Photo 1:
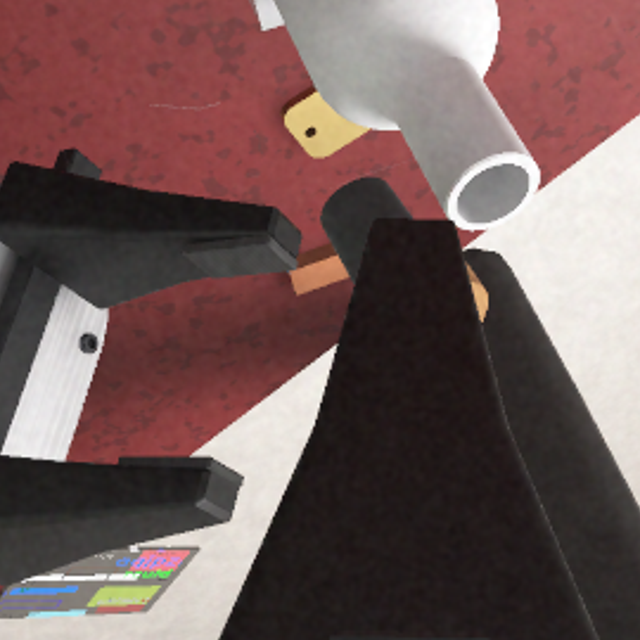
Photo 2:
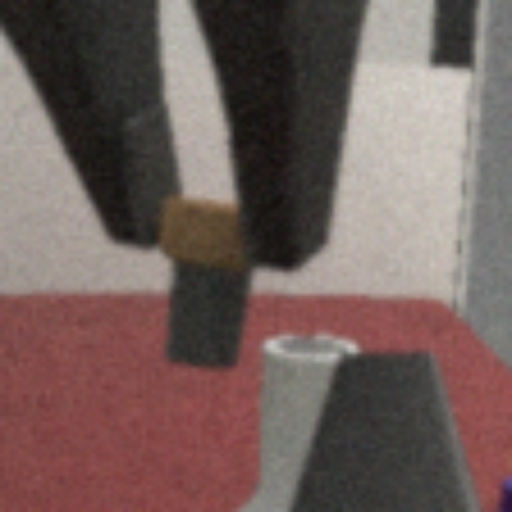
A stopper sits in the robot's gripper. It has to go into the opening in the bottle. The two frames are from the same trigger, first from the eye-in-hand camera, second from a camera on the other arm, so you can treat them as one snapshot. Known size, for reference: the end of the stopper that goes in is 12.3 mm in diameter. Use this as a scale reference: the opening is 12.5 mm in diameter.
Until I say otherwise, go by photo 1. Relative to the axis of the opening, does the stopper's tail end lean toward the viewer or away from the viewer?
Away

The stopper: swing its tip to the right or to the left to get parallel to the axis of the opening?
Right

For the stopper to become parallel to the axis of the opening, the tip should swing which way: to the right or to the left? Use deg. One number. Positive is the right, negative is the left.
+6

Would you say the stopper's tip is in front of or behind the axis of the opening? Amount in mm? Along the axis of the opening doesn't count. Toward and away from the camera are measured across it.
In front, 13 mm

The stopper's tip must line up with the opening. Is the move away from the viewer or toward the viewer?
Away

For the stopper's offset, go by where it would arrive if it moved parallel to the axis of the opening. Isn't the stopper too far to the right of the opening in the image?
No

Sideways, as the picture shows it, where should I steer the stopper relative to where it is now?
Further right
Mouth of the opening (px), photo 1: [493, 194]
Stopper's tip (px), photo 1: [356, 207]
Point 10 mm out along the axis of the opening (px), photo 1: [519, 239]
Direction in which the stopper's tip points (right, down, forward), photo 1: [-0.46, -0.74, 0.49]
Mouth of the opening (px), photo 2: [310, 346]
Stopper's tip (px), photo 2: [201, 361]
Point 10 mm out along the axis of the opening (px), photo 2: [313, 288]
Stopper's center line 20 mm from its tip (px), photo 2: [218, 233]
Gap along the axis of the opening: 1 mm
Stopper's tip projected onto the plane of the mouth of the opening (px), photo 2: [201, 366]
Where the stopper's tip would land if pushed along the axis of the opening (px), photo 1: [354, 203]

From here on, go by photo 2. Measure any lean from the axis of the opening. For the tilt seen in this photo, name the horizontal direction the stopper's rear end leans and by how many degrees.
Right, 6°

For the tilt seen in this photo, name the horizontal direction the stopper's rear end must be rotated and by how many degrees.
Left, 6°
